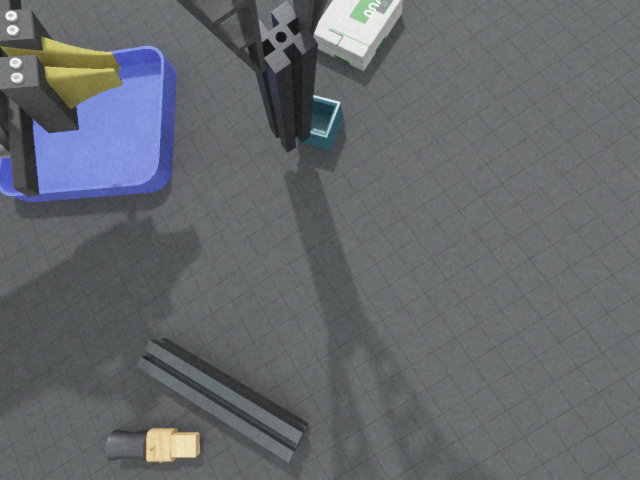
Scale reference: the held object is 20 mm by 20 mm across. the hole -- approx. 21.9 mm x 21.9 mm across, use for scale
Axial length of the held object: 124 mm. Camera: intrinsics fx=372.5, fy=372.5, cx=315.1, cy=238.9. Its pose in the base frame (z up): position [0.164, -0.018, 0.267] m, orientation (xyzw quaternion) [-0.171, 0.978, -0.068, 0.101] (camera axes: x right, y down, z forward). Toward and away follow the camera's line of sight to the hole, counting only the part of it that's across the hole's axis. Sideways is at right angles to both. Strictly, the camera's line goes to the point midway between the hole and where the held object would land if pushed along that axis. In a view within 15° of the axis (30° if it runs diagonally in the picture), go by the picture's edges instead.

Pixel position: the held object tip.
(290, 133)

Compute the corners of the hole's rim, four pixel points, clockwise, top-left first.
(306, 97), (334, 104), (324, 132), (296, 124)

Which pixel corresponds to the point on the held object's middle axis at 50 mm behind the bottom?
(288, 108)

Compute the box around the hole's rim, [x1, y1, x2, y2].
[296, 97, 334, 132]

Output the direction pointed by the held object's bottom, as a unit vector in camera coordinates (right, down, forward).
[-0.04, 0.01, 1.00]

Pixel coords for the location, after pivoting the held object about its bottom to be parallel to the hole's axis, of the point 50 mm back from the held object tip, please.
(269, 95)

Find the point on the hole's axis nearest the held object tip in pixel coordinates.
(314, 112)

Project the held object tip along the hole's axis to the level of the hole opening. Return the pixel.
(291, 135)

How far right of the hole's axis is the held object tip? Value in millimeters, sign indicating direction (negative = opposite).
-22

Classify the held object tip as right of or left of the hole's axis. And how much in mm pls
left, 22 mm

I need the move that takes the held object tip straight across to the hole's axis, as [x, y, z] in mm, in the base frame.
[-11.1, -19.7, 0.0]

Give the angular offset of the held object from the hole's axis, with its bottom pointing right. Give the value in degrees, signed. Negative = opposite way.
-8

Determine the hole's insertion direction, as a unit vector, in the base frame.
[0.00, 0.00, -1.00]

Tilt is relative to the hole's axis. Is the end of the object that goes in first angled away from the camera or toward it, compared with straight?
away

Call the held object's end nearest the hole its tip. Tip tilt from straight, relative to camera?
13° away from the camera.

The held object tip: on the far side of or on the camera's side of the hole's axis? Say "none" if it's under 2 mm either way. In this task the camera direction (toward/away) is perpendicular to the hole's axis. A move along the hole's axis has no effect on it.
camera's side

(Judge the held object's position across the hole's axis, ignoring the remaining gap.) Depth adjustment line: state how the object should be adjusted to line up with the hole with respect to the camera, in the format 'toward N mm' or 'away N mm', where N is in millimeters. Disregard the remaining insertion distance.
away 7 mm

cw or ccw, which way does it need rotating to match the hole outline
ccw

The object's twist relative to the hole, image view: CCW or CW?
CW

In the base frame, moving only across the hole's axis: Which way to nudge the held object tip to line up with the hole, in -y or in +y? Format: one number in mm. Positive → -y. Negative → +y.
20
